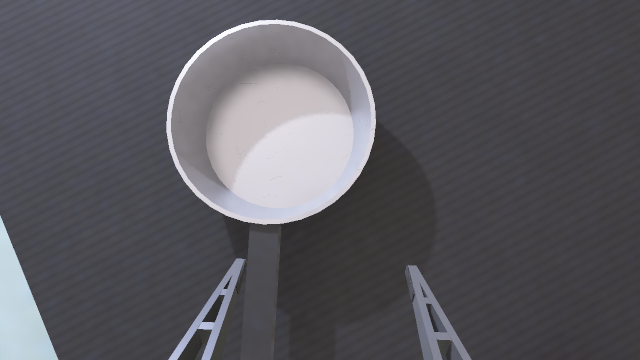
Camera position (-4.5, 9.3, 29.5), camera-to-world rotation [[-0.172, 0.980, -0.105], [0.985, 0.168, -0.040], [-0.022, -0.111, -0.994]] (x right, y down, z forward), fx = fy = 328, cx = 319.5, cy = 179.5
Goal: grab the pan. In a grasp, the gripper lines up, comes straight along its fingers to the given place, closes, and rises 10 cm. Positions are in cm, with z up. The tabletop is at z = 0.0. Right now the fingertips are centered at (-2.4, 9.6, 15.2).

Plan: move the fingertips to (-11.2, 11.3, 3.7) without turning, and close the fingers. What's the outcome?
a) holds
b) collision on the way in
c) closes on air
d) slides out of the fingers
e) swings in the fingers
e

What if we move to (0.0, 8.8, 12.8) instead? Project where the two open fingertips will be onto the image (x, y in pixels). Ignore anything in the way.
(232, 302) and (370, 308)

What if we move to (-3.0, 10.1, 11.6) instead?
(273, 244) and (399, 248)

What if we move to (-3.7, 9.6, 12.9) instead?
(262, 231) and (398, 236)

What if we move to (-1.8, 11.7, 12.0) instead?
(297, 274) and (429, 279)

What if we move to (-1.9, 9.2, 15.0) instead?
(235, 273) and (393, 279)

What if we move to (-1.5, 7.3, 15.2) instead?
(188, 274) and (347, 281)
